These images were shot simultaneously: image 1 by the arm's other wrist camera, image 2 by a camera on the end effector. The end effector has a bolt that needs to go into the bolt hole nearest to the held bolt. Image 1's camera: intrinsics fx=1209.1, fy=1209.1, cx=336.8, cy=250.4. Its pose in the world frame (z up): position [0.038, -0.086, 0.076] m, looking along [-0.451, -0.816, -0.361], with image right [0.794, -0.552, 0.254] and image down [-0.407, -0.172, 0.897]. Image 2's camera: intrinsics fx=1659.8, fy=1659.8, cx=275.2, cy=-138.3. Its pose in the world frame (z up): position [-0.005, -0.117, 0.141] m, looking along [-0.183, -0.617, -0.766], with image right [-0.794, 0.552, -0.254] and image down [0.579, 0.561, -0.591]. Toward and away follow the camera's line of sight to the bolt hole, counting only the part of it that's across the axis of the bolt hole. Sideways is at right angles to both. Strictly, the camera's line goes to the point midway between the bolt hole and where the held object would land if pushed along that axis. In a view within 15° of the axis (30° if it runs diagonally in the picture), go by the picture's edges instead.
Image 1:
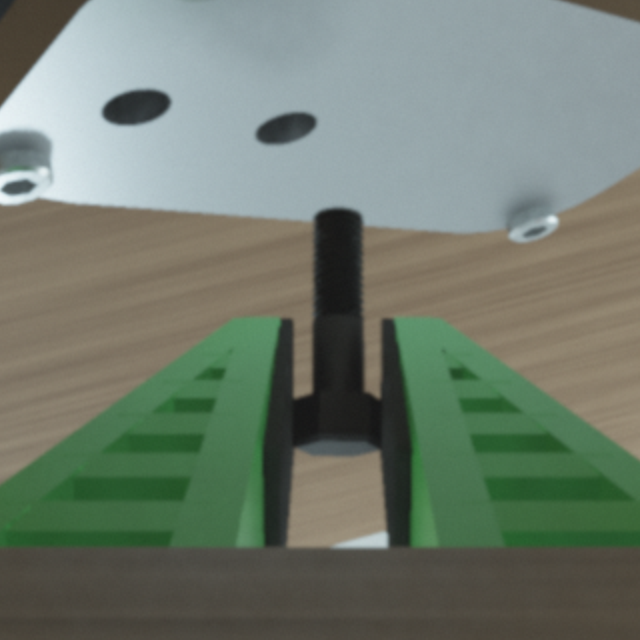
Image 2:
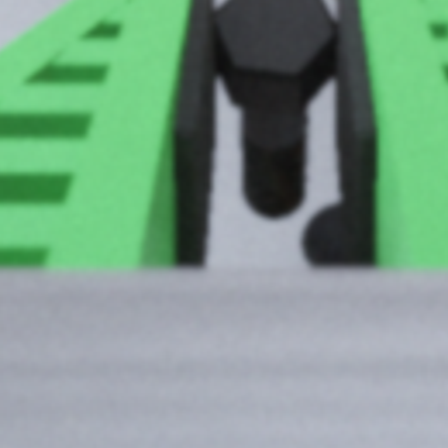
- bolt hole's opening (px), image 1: (286,129)
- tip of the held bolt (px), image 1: (338,216)
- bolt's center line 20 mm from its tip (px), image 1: (338,420)
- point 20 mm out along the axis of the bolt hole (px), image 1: (337,311)
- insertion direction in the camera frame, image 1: [-0.25, -0.90, 0.36]
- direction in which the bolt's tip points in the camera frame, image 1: [0.00, -0.94, 0.35]
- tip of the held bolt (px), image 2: (274,191)
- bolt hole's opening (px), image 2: (339,238)
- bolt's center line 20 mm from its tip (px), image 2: (274,46)
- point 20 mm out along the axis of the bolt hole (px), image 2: (276,120)
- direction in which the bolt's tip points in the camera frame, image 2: [0.00, 0.63, 0.78]
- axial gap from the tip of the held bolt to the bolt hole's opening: 10.9 mm
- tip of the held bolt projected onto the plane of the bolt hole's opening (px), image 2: (309,251)
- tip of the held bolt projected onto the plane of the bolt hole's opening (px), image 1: (310,119)
